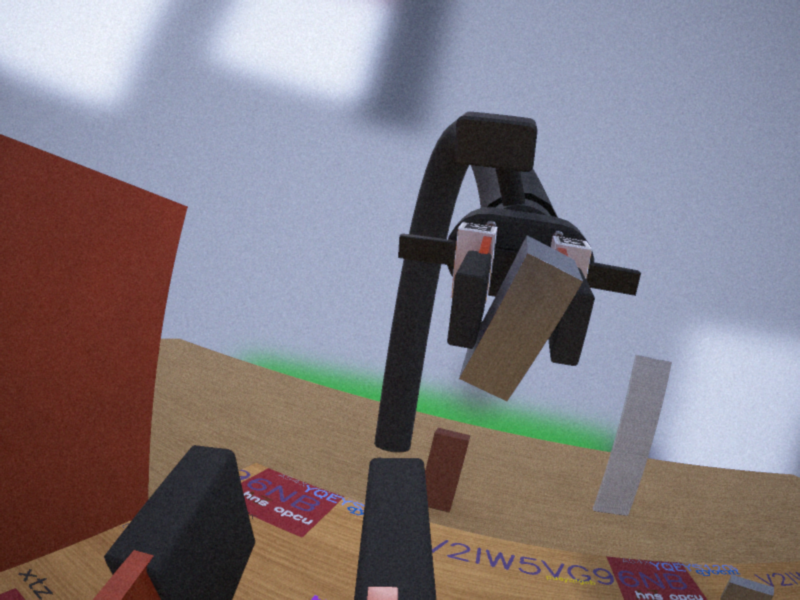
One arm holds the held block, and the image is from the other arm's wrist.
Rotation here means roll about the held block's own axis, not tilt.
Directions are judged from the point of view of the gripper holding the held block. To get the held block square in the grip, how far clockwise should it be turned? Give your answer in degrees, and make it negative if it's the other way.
18
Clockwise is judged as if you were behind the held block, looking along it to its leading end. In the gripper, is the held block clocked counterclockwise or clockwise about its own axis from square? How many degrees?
Counterclockwise, 18°
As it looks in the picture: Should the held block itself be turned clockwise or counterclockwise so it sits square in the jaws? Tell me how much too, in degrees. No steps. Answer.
Counterclockwise, 18°
